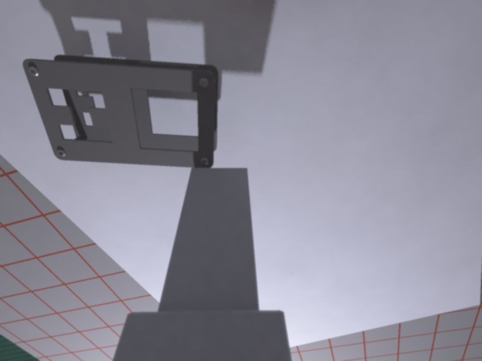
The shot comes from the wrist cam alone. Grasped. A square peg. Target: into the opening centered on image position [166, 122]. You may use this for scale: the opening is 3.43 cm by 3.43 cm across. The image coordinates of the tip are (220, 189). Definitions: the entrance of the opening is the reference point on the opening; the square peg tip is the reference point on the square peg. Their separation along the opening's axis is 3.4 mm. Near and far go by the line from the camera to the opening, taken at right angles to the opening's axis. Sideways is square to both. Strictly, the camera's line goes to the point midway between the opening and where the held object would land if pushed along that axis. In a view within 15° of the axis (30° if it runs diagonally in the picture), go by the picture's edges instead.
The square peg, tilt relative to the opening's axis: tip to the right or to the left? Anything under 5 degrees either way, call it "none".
none

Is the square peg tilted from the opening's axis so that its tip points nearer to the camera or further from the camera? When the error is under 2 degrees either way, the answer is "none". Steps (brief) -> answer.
If it were straight, the square peg would be seen about 34° from end-on
It's seen about 39° from end-on
Its back end leans 39 - 34 = 5° further from the camera, so its tip points nearer to the camera
Answer: nearer

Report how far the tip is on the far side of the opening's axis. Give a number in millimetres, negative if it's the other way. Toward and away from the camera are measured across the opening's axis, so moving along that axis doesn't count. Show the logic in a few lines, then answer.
Tip at (220, 189), opening at (166, 122)
Gap along the axis ≈ 3.4 mm
Pushed straight in, it lands at (220, 186)
Its miss has a component of 42.2 px further from the camera
Scale that way ≈ 1.48 px/mm
Offset = 42.2 / 1.48 = 28.5 mm
Answer: 28.5

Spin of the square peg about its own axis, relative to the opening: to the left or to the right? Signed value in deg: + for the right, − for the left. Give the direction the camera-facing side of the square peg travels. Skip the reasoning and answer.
-3

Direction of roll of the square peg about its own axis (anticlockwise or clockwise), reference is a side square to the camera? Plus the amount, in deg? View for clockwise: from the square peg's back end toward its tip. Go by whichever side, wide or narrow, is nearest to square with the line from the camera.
5 degrees anticlockwise
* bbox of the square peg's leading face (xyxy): [191, 167, 247, 208]
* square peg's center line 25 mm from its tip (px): (218, 218)
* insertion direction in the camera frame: [0.01, -0.52, 0.86]
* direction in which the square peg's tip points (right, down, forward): [-0.02, -0.60, 0.80]
